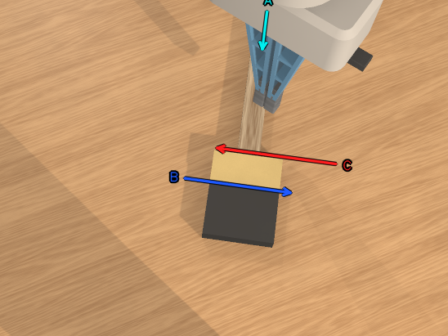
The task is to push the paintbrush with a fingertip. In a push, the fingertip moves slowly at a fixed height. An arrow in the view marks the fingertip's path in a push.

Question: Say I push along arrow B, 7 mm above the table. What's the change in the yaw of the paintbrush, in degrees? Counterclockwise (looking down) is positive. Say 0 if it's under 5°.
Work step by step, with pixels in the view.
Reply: The push goes from [185, 178] to [290, 192].
In the view, it goes mostly right.
The center of mass is at [248, 155].
The push's line passes below the center of mass.
Pushing right, below the center of mass, turns it counterclockwise.
Answer: 36
